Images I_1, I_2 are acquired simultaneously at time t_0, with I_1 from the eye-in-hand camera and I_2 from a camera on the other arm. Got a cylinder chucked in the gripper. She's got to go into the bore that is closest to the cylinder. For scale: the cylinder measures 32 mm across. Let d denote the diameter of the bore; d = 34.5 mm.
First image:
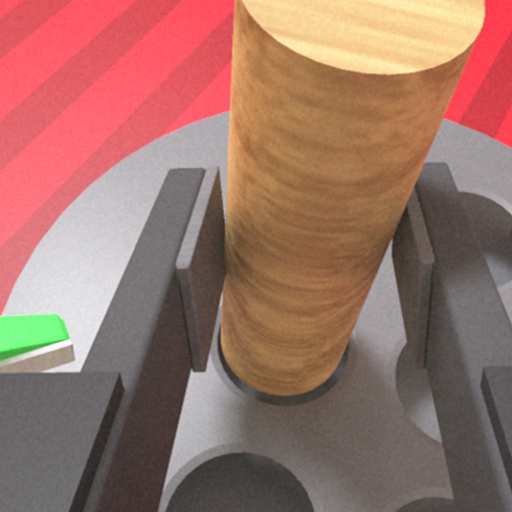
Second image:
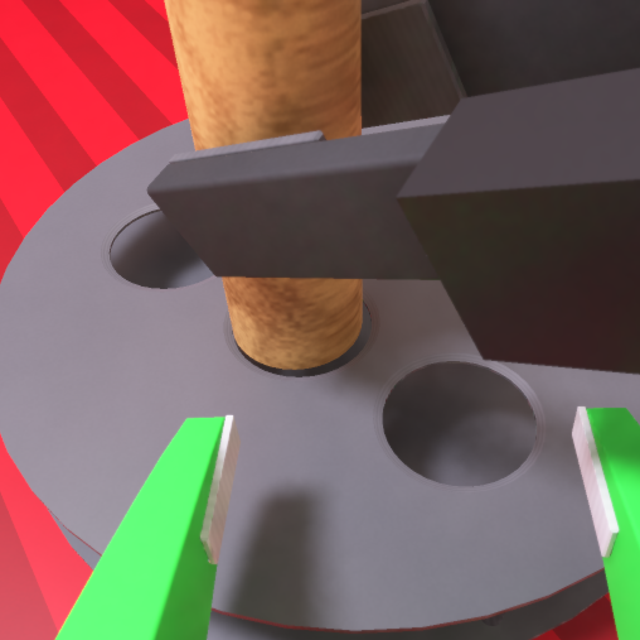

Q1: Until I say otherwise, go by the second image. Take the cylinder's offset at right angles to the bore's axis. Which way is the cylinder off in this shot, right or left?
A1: It's off to the left.

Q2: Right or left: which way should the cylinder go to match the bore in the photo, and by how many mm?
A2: Right, 1 mm

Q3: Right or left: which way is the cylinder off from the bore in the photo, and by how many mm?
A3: Left, 1 mm
